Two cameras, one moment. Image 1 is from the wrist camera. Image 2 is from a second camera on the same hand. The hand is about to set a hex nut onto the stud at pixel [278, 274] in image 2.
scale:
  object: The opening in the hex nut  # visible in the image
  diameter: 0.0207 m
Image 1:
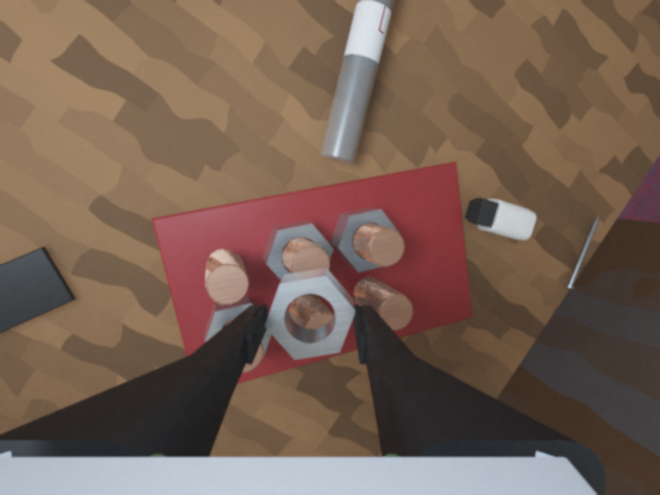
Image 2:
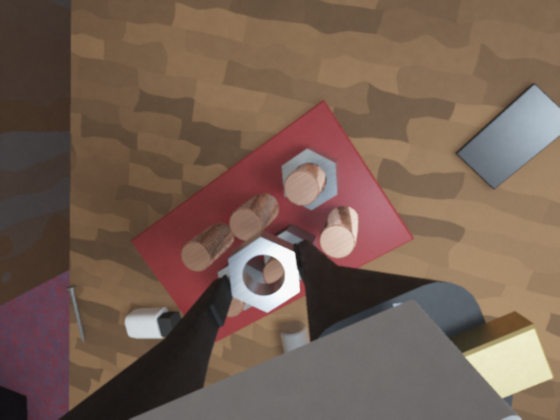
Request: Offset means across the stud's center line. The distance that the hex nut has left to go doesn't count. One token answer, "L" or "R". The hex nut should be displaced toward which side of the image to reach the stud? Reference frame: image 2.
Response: R

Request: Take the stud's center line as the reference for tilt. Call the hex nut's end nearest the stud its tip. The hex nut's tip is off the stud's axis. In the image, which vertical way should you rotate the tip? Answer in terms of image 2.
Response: Up

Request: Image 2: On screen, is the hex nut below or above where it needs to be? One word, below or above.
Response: above

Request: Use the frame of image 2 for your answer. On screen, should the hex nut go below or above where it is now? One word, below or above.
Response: below

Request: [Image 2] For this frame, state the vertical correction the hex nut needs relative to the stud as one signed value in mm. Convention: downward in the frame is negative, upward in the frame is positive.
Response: -14.5 mm

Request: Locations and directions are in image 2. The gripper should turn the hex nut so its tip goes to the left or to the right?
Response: So the tip goes to the right.

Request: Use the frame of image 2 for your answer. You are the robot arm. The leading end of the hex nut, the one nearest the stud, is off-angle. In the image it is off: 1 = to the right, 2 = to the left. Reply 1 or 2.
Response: 2

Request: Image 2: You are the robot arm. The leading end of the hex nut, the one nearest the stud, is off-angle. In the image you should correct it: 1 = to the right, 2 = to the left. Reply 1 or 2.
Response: 1
